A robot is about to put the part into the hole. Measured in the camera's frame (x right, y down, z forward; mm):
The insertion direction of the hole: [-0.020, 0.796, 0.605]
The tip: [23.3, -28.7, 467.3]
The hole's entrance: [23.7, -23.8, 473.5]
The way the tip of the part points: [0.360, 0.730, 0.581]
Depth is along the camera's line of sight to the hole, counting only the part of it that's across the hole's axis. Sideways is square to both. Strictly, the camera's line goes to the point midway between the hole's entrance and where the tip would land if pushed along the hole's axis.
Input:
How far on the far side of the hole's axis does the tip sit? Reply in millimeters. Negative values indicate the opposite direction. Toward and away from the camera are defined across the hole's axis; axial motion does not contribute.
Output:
-2.1

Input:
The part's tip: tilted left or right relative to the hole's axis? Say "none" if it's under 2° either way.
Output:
Right

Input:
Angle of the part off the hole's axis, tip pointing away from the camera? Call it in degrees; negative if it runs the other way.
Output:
3
